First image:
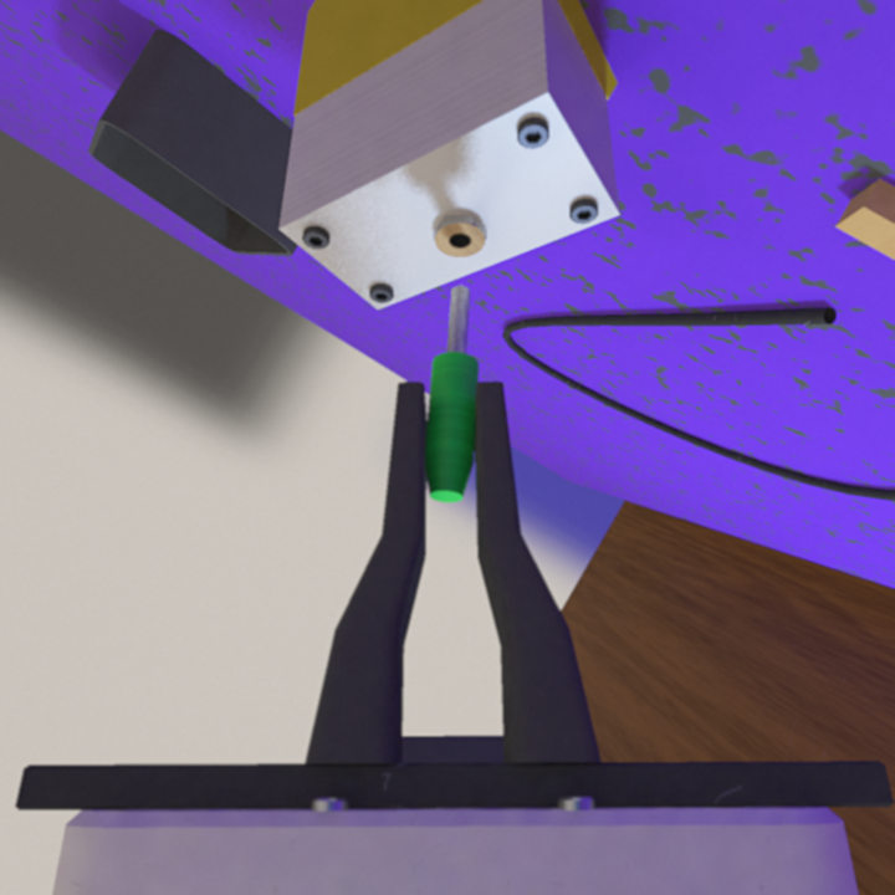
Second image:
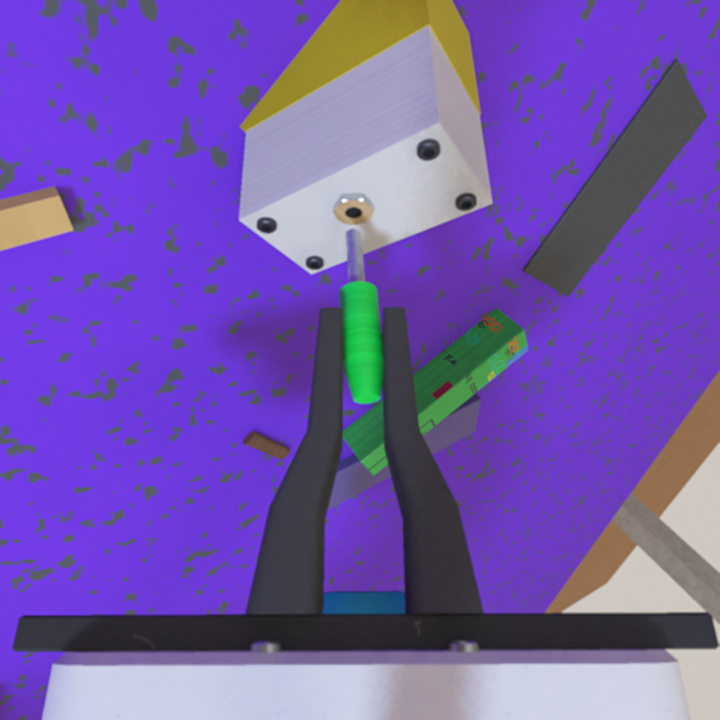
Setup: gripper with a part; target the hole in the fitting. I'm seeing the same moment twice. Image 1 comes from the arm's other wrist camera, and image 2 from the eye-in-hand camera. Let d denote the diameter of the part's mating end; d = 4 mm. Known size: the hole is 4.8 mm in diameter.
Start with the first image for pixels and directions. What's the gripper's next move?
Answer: Swing the part's rear end 3° right, pivoting on its tip. Shift the part 4.0 mm to the near side. Then push it straight in.
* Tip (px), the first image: (461, 289)
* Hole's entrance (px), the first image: (460, 240)
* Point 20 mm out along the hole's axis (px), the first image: (459, 321)
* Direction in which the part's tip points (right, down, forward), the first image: [0.07, -0.91, 0.41]
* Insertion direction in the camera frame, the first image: [0.01, -0.91, 0.42]
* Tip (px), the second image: (352, 231)
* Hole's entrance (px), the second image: (353, 212)
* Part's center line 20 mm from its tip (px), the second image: (358, 299)
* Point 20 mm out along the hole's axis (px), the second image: (355, 275)
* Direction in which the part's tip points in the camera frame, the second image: [-0.07, -0.91, 0.42]
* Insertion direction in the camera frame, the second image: [-0.02, -0.91, 0.42]
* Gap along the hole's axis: 9.4 mm
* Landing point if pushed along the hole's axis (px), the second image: (352, 202)
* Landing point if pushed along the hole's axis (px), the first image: (461, 253)
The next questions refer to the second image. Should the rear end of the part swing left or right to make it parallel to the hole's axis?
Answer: Left
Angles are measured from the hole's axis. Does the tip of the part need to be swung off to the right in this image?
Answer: Yes.
